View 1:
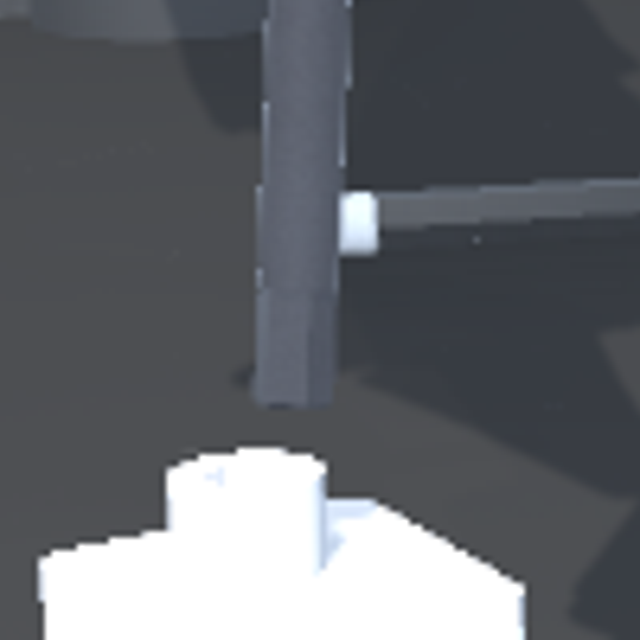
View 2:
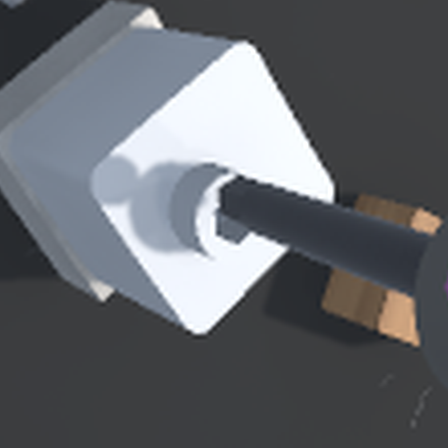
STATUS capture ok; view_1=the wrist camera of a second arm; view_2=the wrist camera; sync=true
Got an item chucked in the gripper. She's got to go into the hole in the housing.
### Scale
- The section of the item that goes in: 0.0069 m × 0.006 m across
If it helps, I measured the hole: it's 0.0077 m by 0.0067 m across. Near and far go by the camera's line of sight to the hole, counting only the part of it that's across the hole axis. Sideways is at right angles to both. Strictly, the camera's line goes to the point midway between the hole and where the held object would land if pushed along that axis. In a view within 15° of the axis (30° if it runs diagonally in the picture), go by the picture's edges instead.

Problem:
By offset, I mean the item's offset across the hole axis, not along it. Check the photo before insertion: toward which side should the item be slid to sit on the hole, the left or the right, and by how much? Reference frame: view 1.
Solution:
The left, 4.3 mm
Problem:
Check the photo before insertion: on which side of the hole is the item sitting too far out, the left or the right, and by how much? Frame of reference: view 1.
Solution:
The right, 4.3 mm
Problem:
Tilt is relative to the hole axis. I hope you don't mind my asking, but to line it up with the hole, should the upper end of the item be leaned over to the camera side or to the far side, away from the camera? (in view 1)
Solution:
Camera side
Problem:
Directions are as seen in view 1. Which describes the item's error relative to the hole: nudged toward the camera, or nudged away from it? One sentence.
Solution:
It's nudged away from the camera.
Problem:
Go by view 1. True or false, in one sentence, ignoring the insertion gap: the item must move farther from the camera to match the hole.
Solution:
False, it must not move farther from the camera.
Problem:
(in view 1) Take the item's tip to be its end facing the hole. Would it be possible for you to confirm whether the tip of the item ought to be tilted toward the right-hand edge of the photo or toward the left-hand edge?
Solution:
It ought to be tilted toward the right-hand edge.
